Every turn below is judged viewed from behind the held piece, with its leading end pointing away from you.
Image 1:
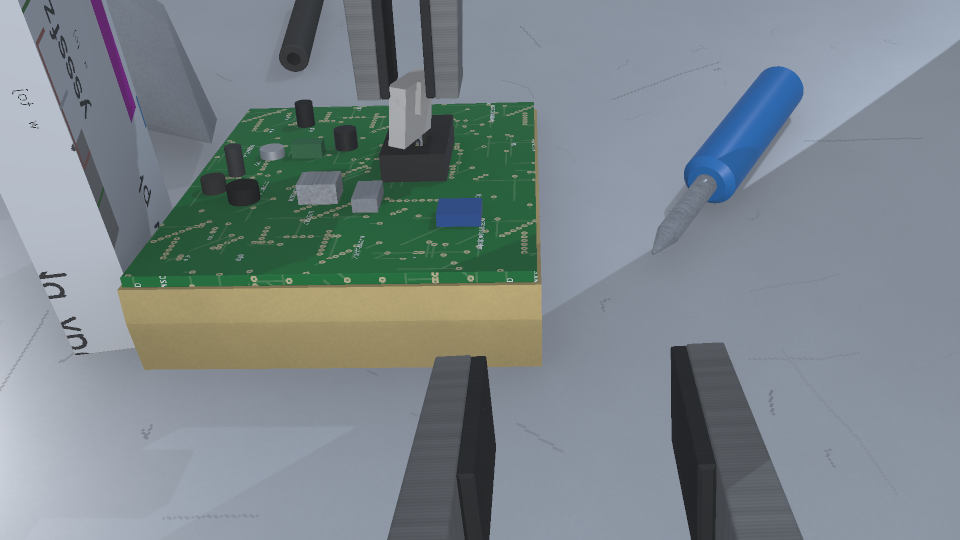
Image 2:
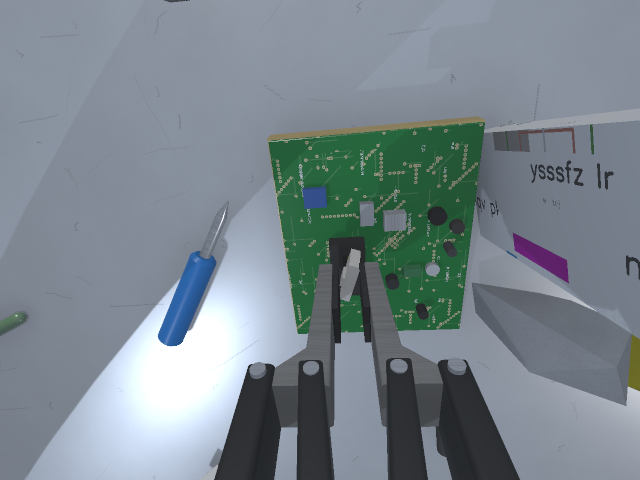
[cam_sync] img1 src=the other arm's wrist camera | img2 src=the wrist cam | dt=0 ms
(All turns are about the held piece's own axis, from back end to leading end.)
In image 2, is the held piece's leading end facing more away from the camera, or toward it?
Away
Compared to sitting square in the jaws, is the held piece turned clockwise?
Yes
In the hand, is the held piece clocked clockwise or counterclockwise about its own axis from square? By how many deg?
17.7 degrees clockwise
